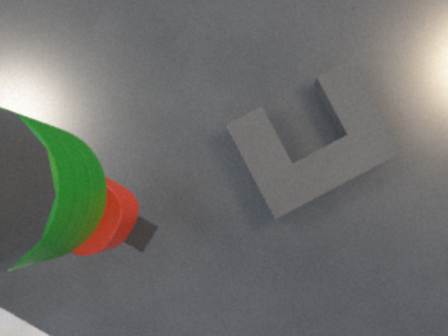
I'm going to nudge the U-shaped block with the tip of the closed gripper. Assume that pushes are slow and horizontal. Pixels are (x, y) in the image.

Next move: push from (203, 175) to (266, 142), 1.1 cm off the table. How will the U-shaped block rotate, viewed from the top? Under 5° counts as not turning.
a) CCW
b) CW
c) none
b
